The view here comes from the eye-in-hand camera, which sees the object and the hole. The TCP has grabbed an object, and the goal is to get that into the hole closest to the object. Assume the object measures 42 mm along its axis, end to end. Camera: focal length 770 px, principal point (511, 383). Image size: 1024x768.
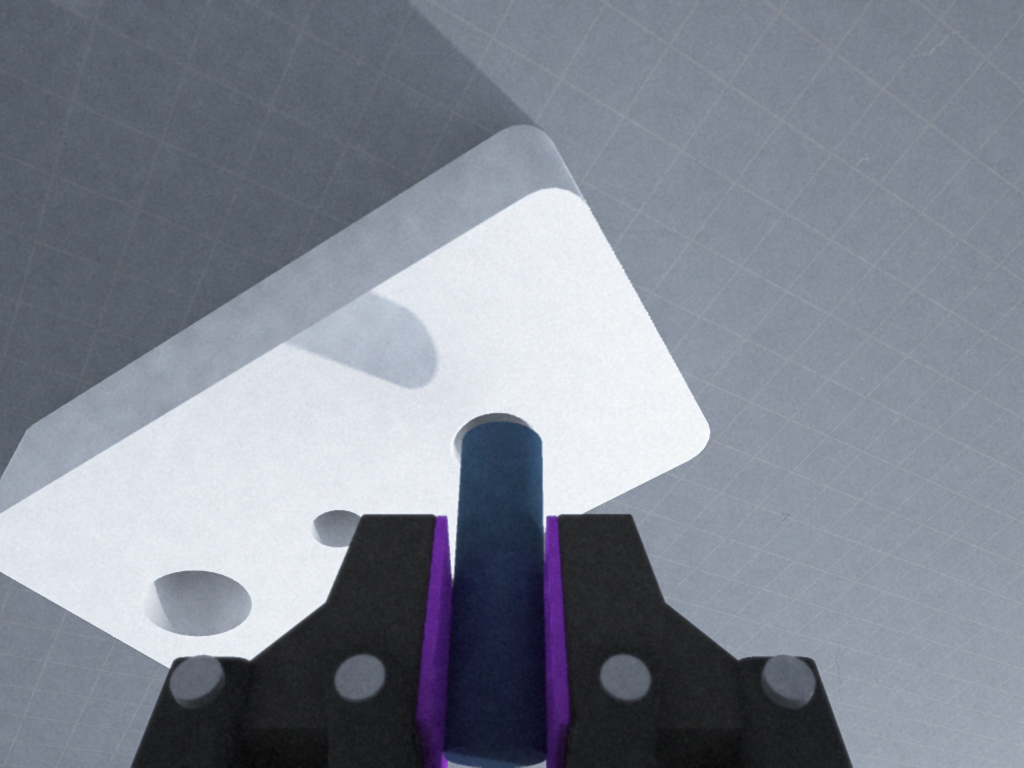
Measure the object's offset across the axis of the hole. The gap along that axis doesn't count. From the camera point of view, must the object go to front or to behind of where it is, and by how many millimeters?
To behind, 8.8 mm
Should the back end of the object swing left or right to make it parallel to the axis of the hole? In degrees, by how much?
11 degrees right
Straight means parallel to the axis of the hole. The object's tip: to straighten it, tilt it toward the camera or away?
Away, by 14°.
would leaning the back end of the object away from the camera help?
no
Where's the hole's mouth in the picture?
(494, 446)
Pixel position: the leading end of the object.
(502, 444)
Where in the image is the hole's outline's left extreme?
(453, 454)
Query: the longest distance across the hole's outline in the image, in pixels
82
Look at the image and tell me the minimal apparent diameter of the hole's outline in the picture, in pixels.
60
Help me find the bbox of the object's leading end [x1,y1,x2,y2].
[462, 421, 542, 465]
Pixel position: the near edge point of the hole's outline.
(487, 415)
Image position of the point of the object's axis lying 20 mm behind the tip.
(499, 574)
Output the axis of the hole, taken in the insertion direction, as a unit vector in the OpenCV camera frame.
[-0.15, -0.60, 0.79]
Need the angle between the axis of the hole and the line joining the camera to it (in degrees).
42
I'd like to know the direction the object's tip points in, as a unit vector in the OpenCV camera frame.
[0.01, -0.79, 0.61]
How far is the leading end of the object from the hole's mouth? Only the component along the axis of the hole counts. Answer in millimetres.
9.6 mm
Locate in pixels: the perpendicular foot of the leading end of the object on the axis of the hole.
(502, 488)
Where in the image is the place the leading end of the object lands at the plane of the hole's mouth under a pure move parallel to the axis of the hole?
(493, 403)
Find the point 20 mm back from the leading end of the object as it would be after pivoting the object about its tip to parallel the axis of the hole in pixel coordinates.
(524, 551)
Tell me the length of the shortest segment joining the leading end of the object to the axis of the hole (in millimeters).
8.9
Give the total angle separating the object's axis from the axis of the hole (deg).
18
